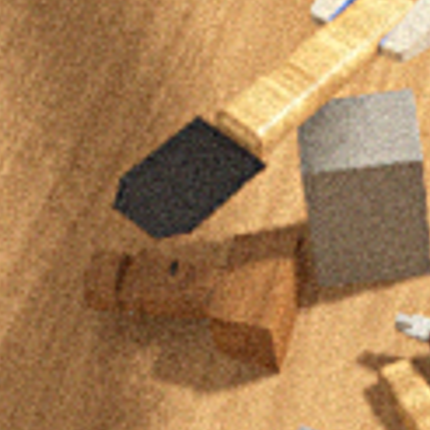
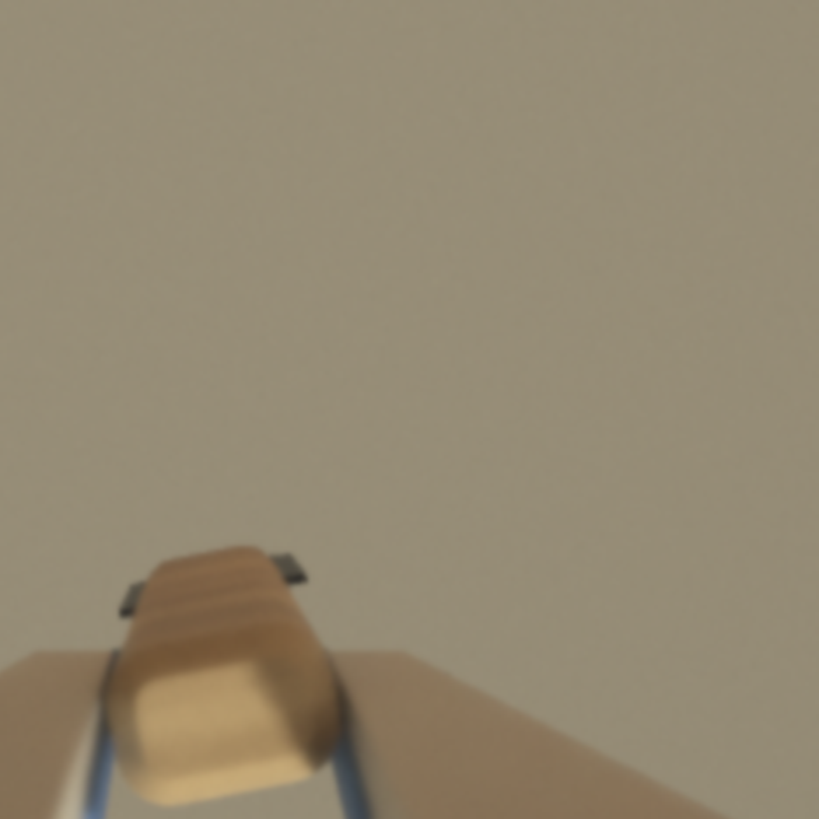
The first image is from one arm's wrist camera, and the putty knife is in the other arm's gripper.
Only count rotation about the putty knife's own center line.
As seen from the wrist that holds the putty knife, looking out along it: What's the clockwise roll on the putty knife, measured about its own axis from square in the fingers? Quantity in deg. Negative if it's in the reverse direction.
-11
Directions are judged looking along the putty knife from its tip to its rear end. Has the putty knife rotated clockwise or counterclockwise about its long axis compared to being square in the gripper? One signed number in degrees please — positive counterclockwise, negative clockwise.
-11
